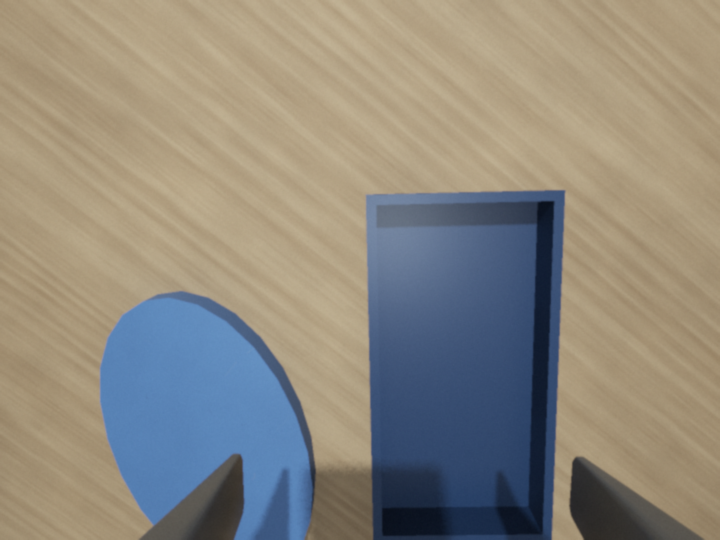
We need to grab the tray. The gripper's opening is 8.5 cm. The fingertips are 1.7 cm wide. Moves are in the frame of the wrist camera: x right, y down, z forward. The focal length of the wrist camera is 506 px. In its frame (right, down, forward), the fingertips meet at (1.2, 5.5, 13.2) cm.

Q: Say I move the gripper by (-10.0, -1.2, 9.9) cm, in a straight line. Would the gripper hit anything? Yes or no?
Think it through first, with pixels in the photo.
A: Path of the gripper's tip: (406, 482) to (166, 365)
Height above the table: 9.7 cm to -0.1 cm
After 12.2 cm, a finger hits the oval plastic block at (274, 430).
Answer: Yes

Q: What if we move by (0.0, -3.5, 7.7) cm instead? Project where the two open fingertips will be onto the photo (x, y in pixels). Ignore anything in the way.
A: (286, 318) and (492, 319)

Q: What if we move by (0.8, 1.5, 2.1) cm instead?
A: (285, 502) and (567, 504)

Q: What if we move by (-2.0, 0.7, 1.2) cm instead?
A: (183, 488) and (482, 491)

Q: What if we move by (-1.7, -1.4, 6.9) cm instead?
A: (239, 373) and (454, 374)

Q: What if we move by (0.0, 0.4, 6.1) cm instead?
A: (280, 425) and (503, 426)

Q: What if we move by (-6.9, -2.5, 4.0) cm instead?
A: (66, 359) and (315, 360)

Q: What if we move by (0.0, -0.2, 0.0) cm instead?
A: (243, 472) and (570, 475)
